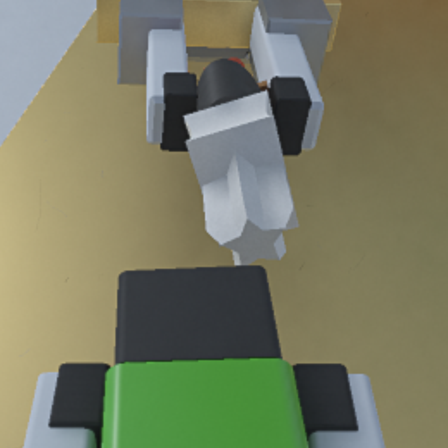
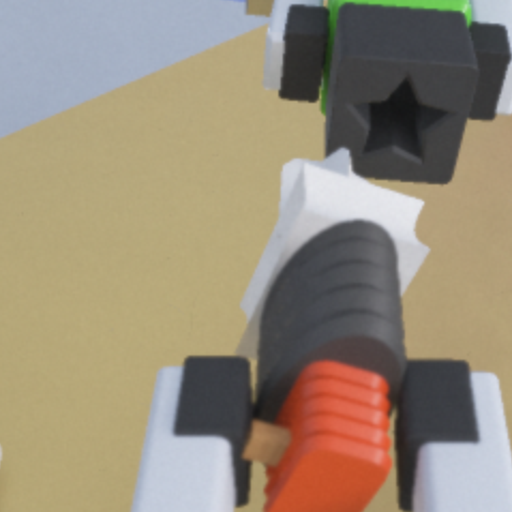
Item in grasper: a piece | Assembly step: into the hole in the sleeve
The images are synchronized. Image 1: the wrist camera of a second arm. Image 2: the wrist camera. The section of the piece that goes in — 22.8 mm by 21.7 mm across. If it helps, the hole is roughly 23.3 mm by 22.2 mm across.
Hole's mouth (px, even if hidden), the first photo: (192, 323)
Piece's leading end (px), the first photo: (254, 244)
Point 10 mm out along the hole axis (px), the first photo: (190, 295)
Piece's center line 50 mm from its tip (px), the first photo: (237, 143)
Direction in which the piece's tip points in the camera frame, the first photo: [-0.03, 0.70, -0.72]
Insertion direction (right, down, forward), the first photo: [-0.03, 0.69, -0.73]
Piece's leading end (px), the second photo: (326, 179)
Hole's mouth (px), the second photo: (398, 124)
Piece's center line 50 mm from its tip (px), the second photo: (325, 338)
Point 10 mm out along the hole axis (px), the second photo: (400, 147)
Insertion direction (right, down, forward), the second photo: [0.08, -0.68, 0.73]
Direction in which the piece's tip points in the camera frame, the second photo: [0.08, -0.67, 0.74]
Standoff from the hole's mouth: 27.2 mm
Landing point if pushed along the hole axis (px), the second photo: (327, 113)
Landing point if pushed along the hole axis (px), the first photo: (267, 316)
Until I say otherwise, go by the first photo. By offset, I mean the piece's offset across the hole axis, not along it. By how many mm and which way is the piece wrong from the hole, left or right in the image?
17.3 mm right
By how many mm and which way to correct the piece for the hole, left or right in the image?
17.3 mm left
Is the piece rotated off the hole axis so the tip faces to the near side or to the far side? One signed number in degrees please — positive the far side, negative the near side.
+1
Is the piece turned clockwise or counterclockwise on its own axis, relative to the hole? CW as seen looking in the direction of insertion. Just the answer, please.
Clockwise
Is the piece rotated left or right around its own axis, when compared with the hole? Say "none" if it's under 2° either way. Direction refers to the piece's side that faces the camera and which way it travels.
Left
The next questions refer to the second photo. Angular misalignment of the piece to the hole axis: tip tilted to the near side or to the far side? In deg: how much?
Far side, 1°
